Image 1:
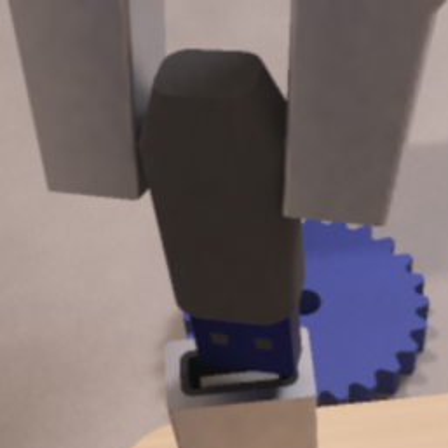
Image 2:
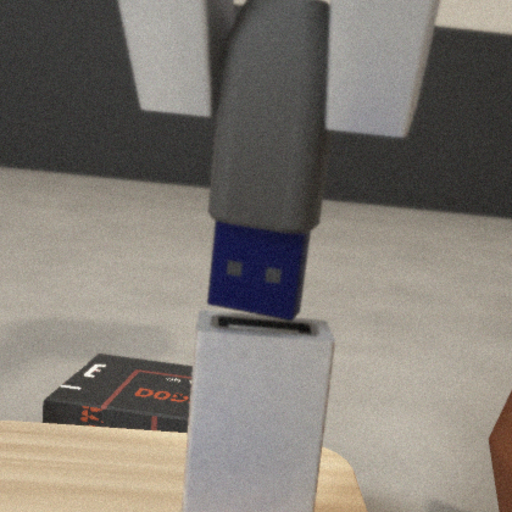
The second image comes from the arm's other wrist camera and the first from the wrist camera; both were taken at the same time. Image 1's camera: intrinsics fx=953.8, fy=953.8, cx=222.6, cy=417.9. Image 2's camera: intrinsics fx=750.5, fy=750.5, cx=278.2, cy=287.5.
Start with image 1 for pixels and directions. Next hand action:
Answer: Swing the gripped USB connector's top 3° toward the camera, pivoting on its tip. Twist it 18° counterclockwise, as seen from its top. Move the gripped USB connector 1.7 mm left. Then push it straight in.
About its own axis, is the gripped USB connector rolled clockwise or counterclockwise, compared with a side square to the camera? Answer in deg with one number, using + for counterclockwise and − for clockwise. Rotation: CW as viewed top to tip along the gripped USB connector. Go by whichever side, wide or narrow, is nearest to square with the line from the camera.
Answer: -20
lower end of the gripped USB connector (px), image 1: (250, 357)
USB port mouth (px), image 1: (238, 368)
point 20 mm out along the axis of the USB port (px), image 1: (221, 257)
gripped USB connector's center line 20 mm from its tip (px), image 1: (232, 236)
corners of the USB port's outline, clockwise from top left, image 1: (186, 357), (287, 346), (291, 379), (188, 390)
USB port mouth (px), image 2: (264, 325)
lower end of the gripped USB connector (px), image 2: (253, 309)
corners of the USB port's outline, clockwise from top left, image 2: (218, 316), (309, 324), (312, 334), (217, 326)
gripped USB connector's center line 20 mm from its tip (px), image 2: (271, 160)
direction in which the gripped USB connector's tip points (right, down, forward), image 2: [-0.12, 0.96, 0.27]
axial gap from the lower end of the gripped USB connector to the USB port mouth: 2.1 mm
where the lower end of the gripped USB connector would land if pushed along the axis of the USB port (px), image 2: (252, 323)
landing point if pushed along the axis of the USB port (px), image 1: (252, 367)
